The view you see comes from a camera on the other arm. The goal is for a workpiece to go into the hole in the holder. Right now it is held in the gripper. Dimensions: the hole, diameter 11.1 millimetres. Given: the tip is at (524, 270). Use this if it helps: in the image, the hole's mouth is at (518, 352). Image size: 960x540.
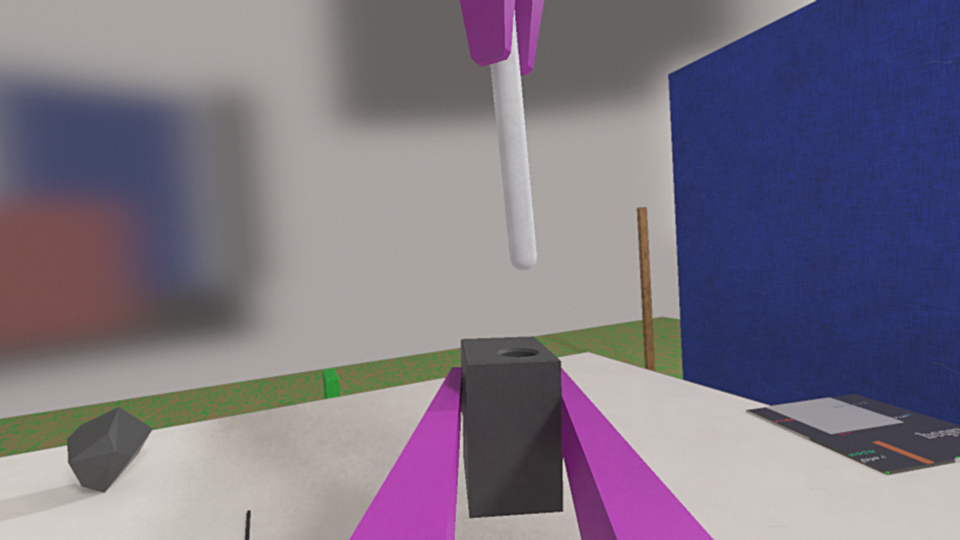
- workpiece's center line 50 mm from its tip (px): (507, 97)
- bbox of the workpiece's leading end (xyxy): [518, 269, 530, 271]
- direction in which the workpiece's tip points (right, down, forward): [0.11, 0.98, 0.14]
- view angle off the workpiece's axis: 82 degrees
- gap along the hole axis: 25 mm
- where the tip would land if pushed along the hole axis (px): (525, 351)

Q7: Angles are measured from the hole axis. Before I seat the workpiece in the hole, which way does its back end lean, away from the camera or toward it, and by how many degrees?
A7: Toward the camera, by 6 degrees.

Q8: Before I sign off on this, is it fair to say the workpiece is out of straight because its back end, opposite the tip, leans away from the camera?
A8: No

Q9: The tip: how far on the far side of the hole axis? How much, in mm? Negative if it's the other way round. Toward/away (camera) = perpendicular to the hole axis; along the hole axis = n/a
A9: 1

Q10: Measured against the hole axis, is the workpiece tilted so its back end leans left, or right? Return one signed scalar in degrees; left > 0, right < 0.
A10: 4

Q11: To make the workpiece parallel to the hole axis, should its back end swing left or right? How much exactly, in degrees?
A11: right, 4 degrees
